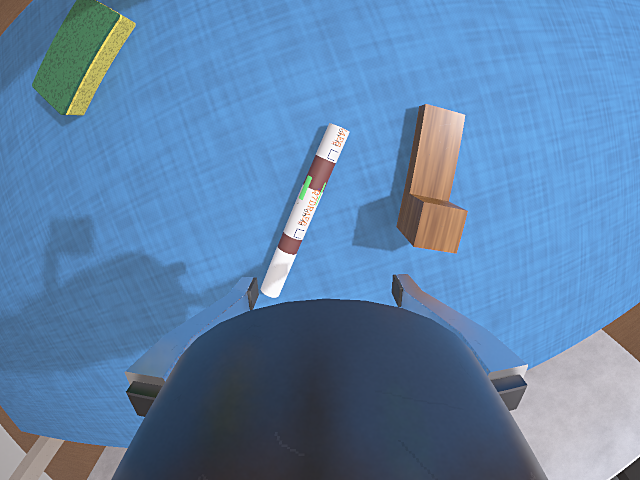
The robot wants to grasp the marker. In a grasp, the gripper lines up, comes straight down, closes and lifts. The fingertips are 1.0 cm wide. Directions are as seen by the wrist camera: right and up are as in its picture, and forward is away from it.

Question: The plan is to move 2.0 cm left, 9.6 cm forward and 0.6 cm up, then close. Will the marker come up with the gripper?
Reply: Yes

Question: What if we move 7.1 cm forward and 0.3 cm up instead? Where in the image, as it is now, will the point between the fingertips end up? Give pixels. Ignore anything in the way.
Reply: (323, 266)

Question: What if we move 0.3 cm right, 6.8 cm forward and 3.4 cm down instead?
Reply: (327, 318)

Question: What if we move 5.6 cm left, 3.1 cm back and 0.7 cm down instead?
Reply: (188, 310)

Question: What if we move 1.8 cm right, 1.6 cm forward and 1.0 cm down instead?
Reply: (358, 299)
